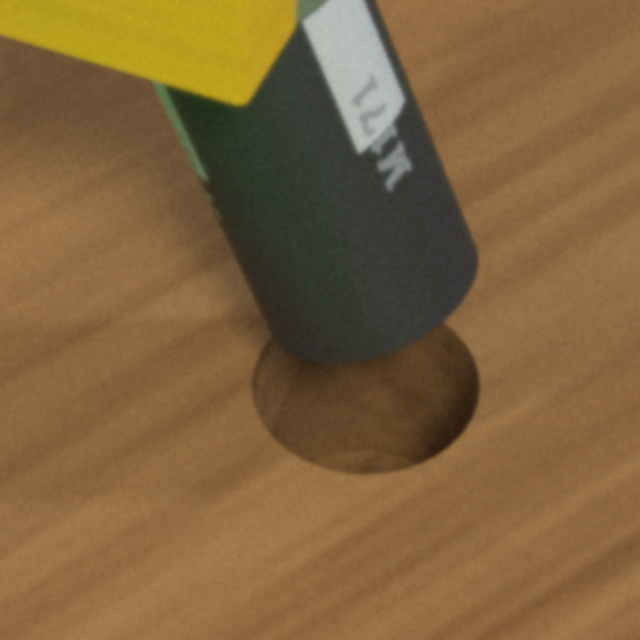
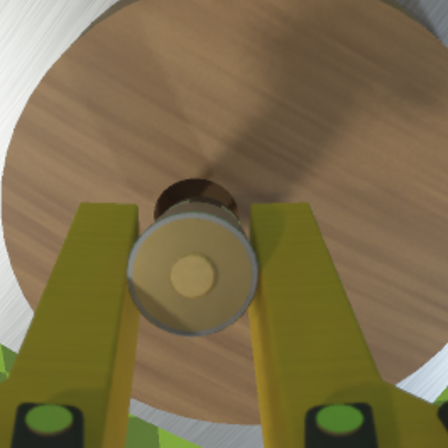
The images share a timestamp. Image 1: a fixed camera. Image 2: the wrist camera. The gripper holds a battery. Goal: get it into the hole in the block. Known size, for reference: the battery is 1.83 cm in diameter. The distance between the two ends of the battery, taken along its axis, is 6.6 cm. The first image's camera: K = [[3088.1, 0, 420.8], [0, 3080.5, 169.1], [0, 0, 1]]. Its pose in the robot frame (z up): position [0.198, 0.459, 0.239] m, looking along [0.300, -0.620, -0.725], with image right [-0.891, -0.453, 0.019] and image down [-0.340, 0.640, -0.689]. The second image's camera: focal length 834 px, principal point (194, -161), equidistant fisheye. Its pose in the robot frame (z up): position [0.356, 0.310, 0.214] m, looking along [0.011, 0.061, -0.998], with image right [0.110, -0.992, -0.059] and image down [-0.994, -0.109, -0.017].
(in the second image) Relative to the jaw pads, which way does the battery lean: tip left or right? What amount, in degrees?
right, 1°
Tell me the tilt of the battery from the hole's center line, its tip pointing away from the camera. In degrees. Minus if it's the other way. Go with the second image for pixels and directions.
22
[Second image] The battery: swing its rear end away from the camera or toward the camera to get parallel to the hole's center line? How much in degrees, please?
away, 22°
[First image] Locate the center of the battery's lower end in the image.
(374, 290)
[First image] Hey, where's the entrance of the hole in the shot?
(366, 384)
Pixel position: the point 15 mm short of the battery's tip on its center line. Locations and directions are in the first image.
(312, 150)
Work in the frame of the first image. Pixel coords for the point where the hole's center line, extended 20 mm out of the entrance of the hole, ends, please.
(367, 224)
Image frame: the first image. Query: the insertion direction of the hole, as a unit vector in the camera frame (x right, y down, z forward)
[-0.02, 0.69, 0.72]
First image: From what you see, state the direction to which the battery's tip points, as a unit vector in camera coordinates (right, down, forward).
[0.31, 0.76, 0.57]
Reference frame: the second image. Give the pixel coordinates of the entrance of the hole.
(196, 216)
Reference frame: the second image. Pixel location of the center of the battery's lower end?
(199, 237)
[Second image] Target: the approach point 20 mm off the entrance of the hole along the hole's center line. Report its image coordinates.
(190, 256)
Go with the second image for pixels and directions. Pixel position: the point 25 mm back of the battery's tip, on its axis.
(197, 248)
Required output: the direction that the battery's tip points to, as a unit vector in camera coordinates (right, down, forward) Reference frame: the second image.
[0.02, 0.38, 0.92]
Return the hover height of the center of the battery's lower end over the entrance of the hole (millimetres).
10.7 mm
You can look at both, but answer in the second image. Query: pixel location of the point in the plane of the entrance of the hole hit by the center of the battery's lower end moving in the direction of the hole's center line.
(202, 217)
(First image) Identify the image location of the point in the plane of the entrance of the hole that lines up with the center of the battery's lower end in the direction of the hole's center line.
(373, 373)
